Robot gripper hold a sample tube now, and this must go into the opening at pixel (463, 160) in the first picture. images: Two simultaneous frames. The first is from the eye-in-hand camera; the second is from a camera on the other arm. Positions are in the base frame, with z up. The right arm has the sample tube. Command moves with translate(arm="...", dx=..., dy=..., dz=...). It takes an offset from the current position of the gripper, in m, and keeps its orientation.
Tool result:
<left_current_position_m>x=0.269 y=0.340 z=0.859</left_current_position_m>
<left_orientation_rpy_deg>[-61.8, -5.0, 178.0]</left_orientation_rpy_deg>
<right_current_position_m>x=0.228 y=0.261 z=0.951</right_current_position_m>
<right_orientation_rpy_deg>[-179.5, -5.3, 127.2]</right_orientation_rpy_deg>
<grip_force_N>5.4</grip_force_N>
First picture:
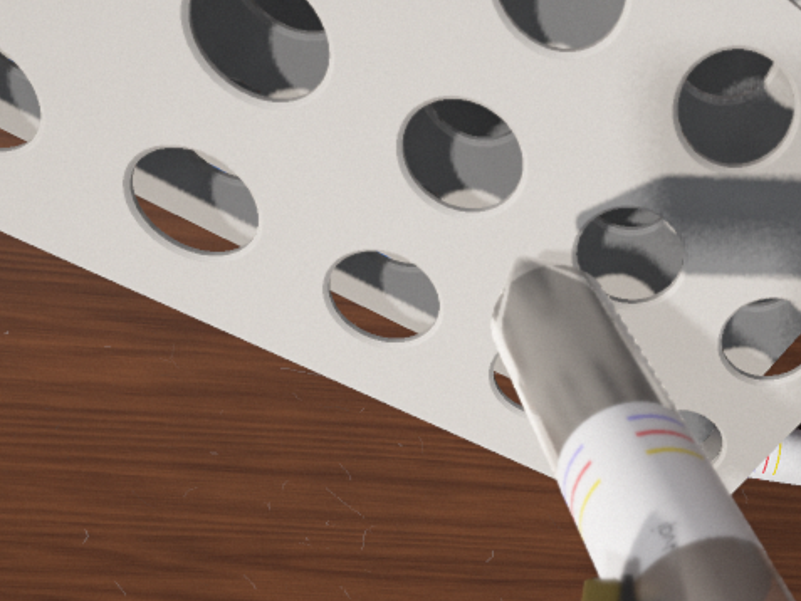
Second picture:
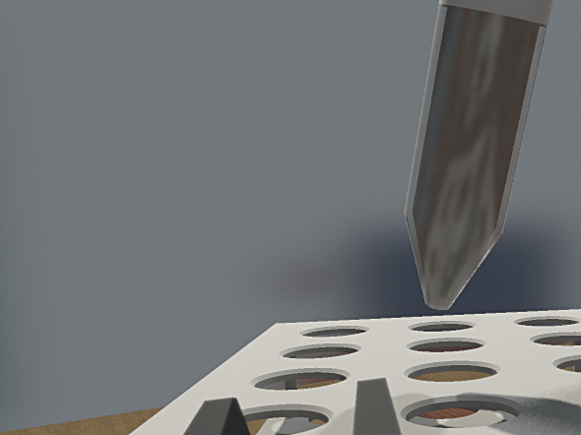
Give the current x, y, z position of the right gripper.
x=0.228 y=0.261 z=0.951
